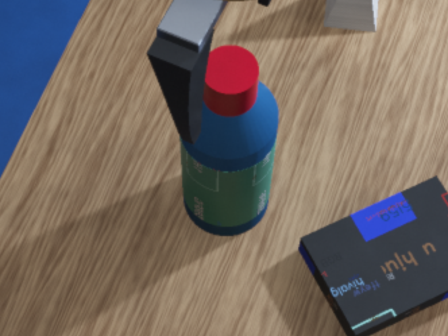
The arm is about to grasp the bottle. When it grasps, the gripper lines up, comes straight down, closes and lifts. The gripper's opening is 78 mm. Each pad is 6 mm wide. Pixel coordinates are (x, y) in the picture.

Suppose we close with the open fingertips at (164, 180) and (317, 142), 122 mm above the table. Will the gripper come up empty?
Yes.
